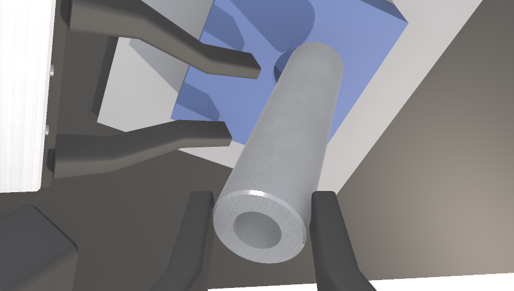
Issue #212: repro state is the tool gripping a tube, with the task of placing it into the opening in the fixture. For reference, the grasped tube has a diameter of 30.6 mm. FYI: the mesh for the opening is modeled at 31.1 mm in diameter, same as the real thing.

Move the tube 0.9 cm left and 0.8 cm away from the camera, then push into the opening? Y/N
No. Swing the tube's tail end 13.0 degrees right and 6.0 degrees away from the camera, pivoting on its tip. Then make that move, and slide it straight in.

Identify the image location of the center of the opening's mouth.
(299, 72)

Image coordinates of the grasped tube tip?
(315, 68)

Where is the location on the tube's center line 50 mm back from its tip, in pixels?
(299, 111)

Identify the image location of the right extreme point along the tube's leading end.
(343, 65)

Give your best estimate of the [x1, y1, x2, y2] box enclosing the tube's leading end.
[288, 42, 343, 93]

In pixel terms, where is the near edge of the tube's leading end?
(311, 42)

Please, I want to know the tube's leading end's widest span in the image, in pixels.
55 px

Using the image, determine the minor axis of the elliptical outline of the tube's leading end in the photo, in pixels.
51 px

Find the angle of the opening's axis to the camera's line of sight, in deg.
27.4 degrees

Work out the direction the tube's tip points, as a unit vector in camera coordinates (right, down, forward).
[0.25, -0.53, 0.81]

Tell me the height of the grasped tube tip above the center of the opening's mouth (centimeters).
1.5 cm

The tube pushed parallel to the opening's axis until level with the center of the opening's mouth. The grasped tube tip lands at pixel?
(312, 57)

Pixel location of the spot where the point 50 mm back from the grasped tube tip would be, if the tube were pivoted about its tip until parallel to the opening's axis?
(326, 118)

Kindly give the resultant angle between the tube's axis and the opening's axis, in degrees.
14.3 degrees
